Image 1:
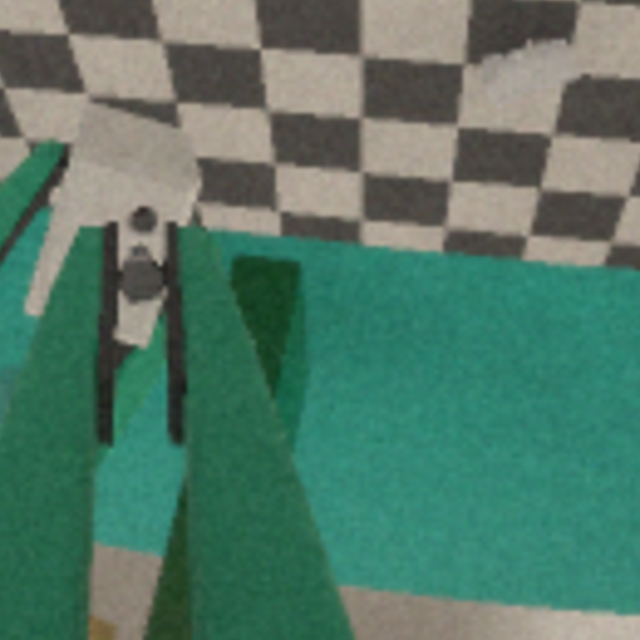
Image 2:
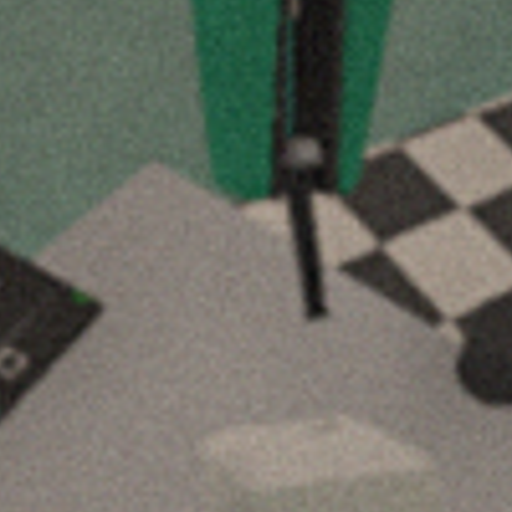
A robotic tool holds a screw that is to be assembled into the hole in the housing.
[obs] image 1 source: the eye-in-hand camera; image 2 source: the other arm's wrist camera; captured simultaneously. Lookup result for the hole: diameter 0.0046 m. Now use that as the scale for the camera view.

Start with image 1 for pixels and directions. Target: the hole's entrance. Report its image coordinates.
[143, 221]
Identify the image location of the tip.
[139, 256]
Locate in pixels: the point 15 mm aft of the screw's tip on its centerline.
[140, 271]
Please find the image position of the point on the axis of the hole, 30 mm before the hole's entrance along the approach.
[145, 274]
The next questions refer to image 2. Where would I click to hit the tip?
[317, 320]
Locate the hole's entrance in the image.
[323, 427]
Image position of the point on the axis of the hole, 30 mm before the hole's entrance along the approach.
[304, 198]
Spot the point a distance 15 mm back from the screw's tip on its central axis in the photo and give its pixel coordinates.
[300, 205]
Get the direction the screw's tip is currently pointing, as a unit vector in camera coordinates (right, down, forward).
[0.15, 0.99, -0.01]
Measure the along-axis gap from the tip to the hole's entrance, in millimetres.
14
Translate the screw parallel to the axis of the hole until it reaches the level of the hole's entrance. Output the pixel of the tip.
[326, 429]
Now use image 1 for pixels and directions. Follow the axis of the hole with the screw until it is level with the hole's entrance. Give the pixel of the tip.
[139, 232]
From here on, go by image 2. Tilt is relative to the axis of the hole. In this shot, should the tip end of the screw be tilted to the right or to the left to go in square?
It should be tilted to the left.
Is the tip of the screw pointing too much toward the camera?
Yes
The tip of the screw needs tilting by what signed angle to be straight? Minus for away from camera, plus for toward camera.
-7°
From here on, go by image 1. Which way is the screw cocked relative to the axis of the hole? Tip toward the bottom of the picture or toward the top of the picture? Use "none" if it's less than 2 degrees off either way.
Down
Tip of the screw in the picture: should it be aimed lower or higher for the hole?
higher
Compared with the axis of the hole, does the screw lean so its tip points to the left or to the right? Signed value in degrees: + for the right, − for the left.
0
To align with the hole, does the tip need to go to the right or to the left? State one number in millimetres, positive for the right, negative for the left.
1
